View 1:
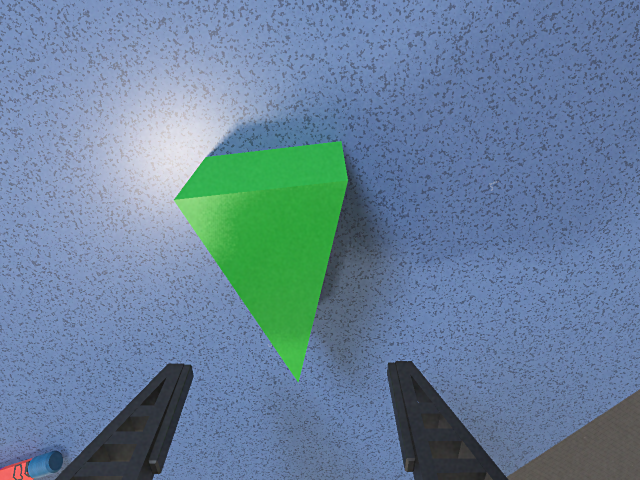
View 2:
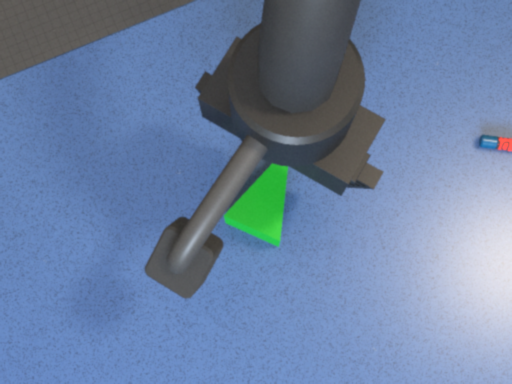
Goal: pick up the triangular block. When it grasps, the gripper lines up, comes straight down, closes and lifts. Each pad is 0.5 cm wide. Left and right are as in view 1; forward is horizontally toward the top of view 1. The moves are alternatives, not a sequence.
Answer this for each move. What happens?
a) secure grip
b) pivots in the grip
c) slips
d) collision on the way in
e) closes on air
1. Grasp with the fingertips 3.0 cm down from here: a
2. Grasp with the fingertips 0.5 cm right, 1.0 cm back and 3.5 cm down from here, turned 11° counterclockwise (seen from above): a
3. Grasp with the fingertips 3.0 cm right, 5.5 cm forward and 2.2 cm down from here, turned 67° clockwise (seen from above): e
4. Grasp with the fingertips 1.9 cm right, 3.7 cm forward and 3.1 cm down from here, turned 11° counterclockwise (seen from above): d
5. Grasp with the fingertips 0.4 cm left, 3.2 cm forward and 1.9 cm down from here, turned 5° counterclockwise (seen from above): a
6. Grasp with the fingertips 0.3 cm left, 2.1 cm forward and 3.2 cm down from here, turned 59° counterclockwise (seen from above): d
